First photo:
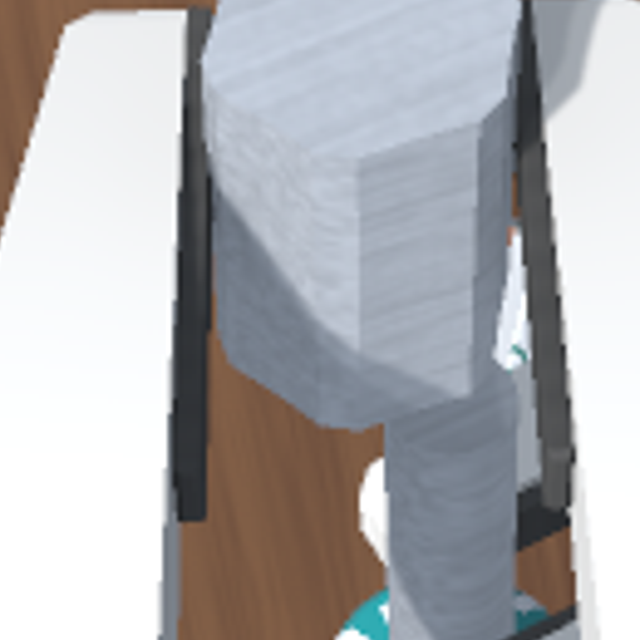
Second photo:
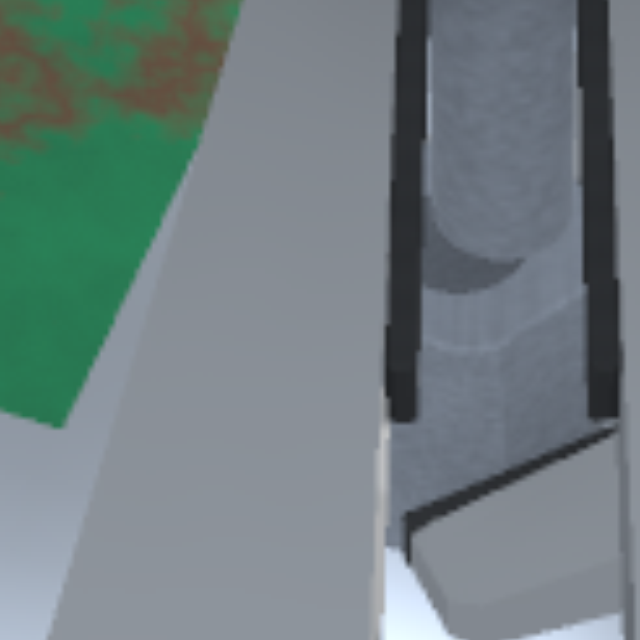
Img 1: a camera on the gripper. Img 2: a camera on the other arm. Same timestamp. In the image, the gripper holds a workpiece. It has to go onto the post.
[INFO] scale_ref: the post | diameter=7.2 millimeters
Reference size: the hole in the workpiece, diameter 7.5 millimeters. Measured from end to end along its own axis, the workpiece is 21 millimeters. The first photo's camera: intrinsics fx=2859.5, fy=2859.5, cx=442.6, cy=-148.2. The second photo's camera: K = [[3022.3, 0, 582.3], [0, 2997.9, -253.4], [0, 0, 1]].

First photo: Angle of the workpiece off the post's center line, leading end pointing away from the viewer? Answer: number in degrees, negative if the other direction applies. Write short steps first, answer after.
If it were straight, the workpiece would be seen about 40° from end-on
It's seen about 37° from end-on
Its tail end leans 40 - 37 = 3° toward the viewer, so its leading end points away from the viewer
Answer: 3

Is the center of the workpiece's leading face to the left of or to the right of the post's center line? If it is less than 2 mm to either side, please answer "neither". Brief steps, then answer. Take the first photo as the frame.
Leading end at [364, 310], post at [450, 399]
Gap along the axis ≈ 7.1 mm
Pushed straight on, it lands at [367, 398]
Its miss has a component of 83.3 px to the left
Scale that way ≈ 19.01 px/mm
Offset = 83.3 / 19.01 = 4.4 mm
Answer: left

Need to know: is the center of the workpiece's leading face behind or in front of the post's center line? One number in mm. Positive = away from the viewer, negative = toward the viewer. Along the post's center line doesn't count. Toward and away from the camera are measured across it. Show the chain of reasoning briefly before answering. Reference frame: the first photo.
The first photo: leading end at [364, 310], post at [450, 399]
The second photo: leading end at [461, 239], post at [502, 206]
Let g be the gap along the axis, d the offset away from the first photo's camera, and s the offset to the right in the first photo
s ≈ -4.4 mm
In the first photo it looks 4.5 mm out along the axis: 0.62 g + 0.78 d + 0.02 s = 4.5
In the second photo it looks -2.2 mm across the axis (right is positive): -0.88 d + 0.47 s = -2.2
Solving: g = 7.2 mm, d = 0.2 mm
Answer: 0.2
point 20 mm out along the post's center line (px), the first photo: [450, 136]
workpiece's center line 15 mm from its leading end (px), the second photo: [476, 406]
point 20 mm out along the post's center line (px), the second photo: [502, 440]
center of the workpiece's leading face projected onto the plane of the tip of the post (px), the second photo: [460, 151]
